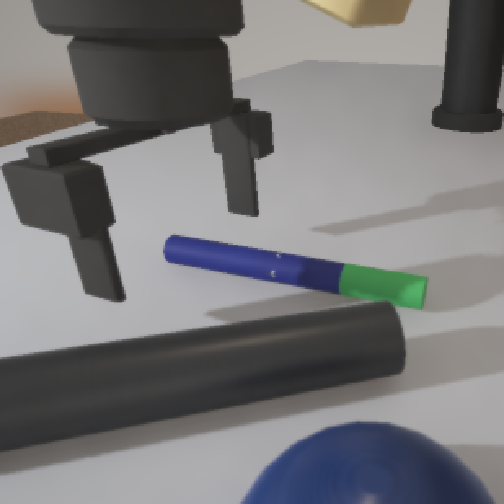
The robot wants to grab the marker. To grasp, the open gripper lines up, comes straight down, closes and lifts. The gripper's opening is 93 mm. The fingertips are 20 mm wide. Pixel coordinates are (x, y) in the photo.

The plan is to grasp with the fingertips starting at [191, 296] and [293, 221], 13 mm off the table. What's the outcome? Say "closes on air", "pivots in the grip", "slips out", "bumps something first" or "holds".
slips out
